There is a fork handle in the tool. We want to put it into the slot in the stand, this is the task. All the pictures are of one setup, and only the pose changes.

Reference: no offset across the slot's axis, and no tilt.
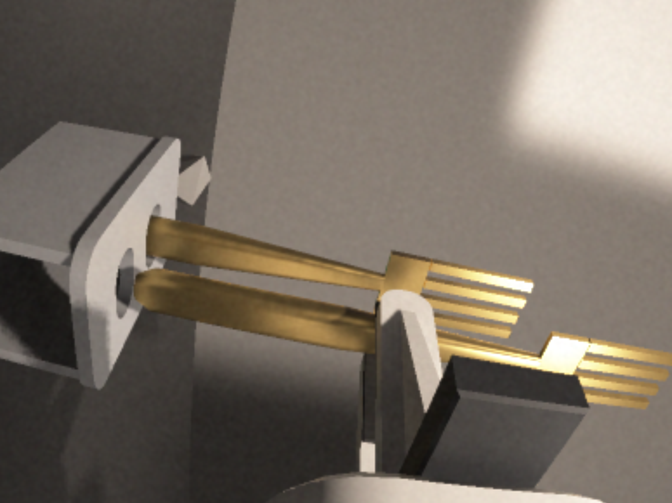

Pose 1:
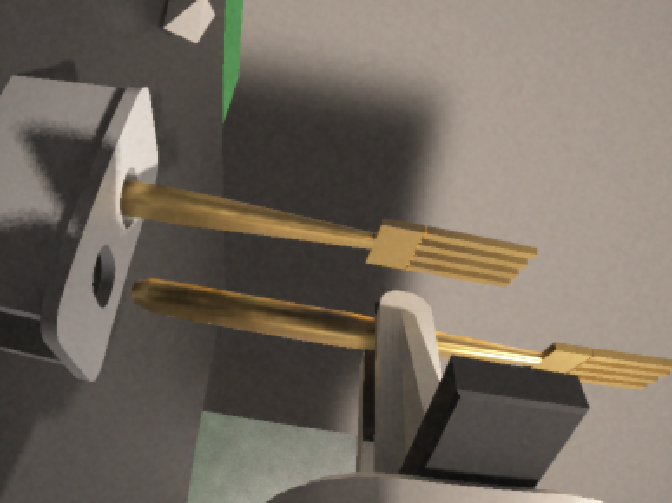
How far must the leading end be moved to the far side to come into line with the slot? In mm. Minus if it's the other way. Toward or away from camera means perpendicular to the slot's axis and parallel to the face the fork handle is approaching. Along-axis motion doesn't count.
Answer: -1
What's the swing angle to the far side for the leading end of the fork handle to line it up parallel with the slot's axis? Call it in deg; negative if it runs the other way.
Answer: -0.1
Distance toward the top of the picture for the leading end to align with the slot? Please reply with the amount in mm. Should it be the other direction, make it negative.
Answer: 2
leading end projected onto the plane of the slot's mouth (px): (104, 286)
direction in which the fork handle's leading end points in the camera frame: [-0.97, -0.18, -0.14]

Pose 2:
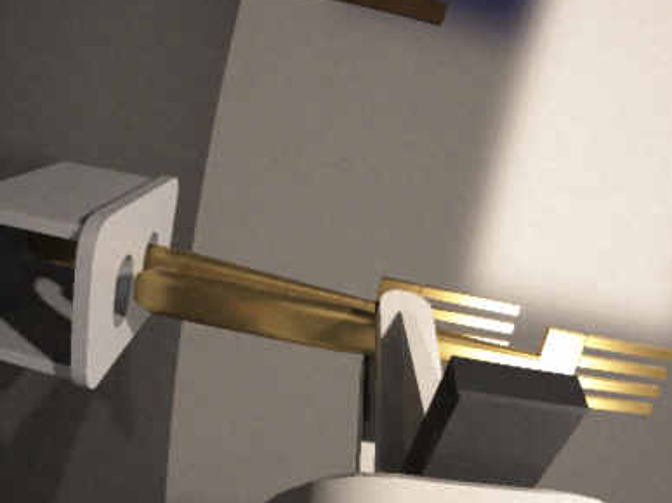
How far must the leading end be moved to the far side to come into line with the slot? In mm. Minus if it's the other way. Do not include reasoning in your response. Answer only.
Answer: 1
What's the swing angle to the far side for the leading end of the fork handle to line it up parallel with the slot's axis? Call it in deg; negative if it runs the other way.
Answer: -0.1
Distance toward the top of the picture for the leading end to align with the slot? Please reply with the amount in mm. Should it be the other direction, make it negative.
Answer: -2
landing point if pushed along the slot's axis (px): (123, 283)
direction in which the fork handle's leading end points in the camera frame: [-0.97, -0.20, -0.13]
